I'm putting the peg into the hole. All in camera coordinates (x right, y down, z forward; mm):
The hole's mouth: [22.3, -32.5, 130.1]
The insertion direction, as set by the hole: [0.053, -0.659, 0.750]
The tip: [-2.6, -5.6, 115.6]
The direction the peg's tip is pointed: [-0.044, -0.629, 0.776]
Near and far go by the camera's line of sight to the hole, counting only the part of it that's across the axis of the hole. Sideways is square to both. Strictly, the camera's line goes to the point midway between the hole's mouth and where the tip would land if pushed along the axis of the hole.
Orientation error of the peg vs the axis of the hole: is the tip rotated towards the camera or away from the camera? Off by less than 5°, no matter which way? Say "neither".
neither

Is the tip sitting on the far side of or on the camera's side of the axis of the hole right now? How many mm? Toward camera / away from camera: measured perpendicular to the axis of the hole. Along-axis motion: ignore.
Far side, 9.1 mm

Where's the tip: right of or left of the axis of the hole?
Left

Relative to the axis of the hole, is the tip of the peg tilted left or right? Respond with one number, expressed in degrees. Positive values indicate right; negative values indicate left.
-6
